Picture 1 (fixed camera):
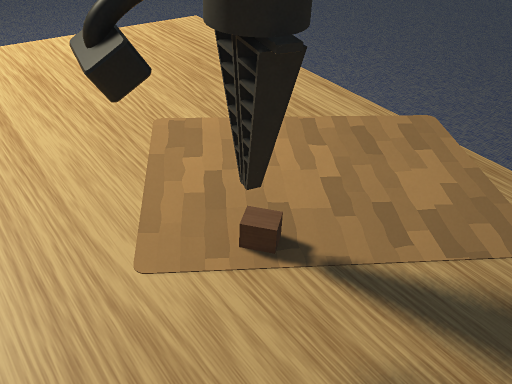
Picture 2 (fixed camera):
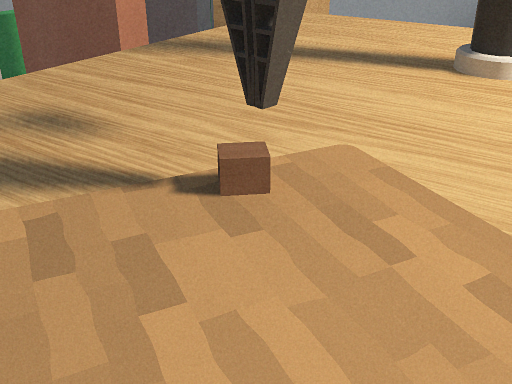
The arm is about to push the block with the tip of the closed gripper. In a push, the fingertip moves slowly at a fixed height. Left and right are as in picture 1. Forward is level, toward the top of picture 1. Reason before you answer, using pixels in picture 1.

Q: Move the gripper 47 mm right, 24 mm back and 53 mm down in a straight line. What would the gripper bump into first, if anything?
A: Path of the gripper's tip: (250, 184) to (307, 259)
Height above the table: 52 mm to -1 mm
After 40 mm, a finger hits the block at (276, 228).
Answer: The block
